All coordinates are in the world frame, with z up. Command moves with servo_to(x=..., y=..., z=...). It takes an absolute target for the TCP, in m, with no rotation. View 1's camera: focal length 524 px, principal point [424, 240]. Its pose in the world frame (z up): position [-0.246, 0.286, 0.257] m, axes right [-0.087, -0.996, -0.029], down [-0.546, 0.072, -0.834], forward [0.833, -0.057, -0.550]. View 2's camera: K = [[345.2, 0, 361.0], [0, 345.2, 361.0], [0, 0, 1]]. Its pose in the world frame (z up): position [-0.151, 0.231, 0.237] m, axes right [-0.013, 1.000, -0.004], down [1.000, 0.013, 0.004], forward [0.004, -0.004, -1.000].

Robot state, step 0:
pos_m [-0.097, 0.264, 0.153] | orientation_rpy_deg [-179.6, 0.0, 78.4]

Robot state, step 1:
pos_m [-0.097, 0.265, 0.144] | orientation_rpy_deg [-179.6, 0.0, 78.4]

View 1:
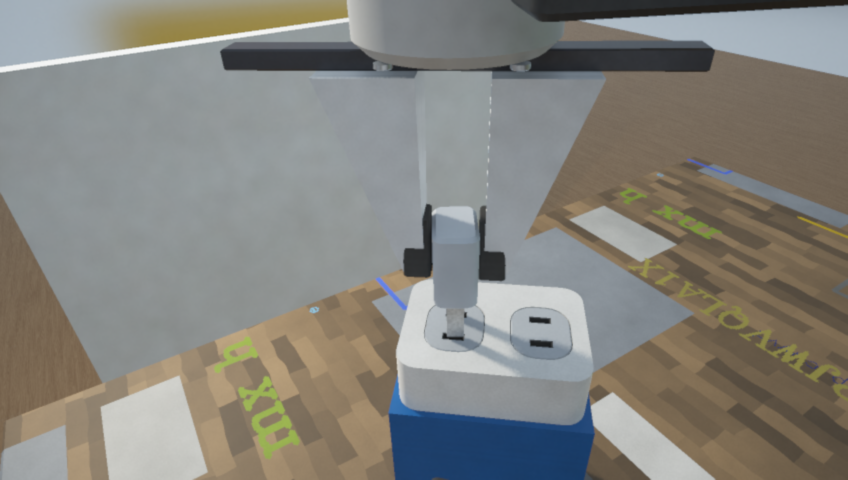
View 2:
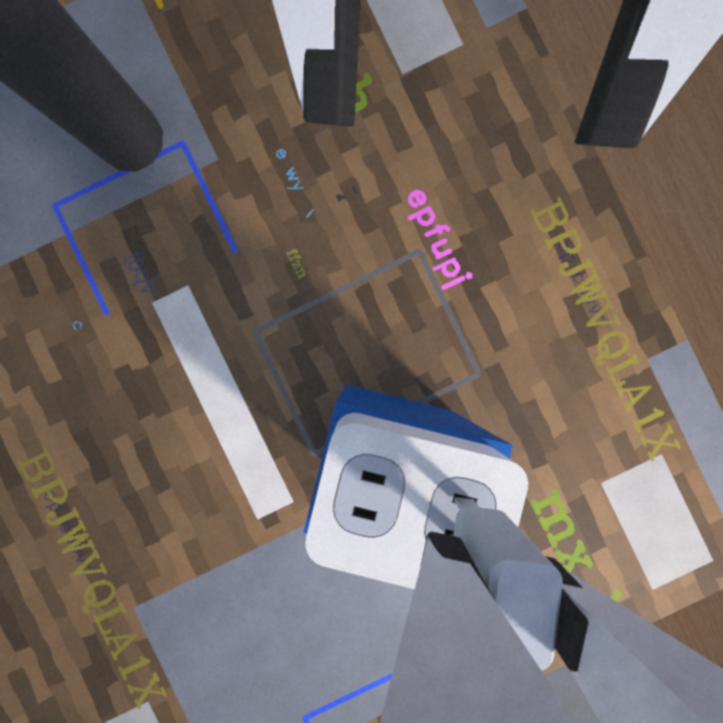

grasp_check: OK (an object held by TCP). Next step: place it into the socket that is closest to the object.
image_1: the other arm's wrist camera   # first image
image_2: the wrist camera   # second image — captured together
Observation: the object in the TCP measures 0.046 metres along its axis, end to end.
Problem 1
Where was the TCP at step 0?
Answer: [-0.097, 0.264, 0.153]

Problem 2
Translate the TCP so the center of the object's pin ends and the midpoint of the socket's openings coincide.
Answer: servo_to(x=-0.097, y=0.265, z=0.143)
